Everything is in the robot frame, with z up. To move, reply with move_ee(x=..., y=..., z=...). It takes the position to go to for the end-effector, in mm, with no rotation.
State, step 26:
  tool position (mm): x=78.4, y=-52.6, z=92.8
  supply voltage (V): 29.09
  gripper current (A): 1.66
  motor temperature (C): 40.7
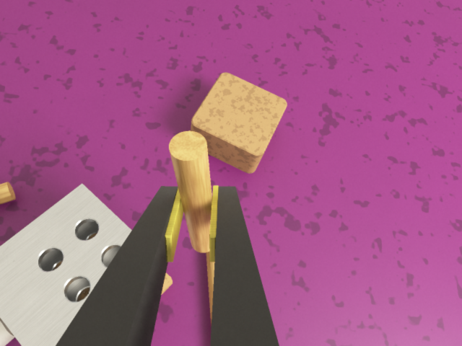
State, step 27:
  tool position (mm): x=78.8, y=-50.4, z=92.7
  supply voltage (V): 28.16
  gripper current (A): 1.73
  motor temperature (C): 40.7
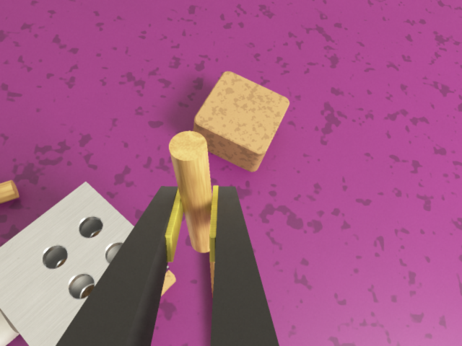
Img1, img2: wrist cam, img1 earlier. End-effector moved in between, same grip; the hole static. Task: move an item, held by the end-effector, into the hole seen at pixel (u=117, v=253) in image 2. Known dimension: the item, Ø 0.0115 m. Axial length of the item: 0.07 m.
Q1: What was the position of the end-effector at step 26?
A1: x=78.4, y=-52.6, z=92.8
